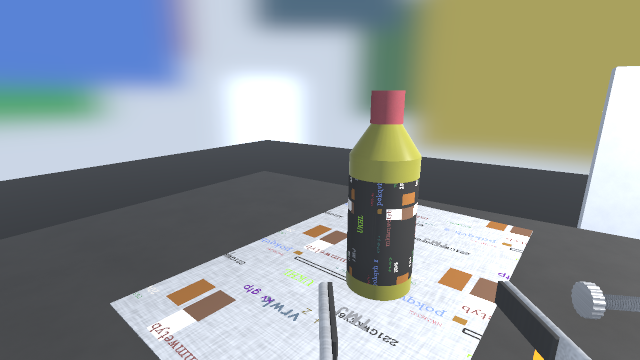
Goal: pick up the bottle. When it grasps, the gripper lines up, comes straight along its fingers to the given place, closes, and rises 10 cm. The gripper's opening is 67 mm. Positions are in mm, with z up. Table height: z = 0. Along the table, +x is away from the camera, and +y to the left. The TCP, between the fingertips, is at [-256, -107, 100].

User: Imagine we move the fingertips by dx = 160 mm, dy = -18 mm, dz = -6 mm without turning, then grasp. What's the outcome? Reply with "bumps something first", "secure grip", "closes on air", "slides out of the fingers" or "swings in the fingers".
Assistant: secure grip

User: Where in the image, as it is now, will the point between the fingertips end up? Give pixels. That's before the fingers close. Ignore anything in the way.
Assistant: [382, 191]

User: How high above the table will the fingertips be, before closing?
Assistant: 94 mm

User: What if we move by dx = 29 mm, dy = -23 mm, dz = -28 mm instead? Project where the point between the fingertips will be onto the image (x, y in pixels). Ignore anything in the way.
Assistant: [439, 307]

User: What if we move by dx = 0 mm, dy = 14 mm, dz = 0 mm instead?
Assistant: [378, 291]
